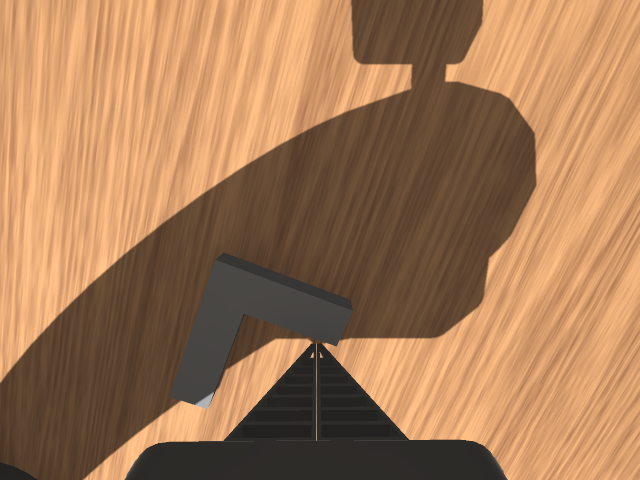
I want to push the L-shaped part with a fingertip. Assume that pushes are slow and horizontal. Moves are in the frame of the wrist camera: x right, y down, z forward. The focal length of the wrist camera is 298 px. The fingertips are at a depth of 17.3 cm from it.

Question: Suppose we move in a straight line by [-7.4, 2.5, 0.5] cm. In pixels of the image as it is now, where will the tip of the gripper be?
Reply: [192, 385]

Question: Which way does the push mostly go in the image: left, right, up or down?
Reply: left

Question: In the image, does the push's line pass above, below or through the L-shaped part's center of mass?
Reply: Below it

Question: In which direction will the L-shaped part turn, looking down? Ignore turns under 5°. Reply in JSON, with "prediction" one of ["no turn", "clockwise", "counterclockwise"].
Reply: {"prediction": "clockwise"}
